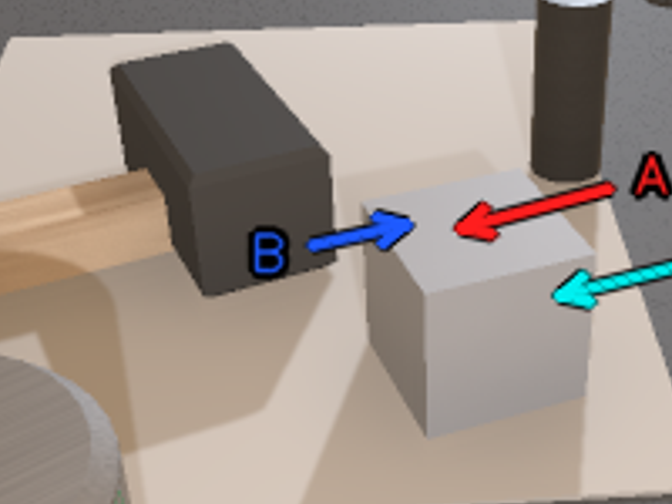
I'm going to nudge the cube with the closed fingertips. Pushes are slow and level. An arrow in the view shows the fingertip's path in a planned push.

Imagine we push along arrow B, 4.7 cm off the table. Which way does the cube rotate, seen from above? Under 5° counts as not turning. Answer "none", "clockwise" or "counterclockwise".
clockwise
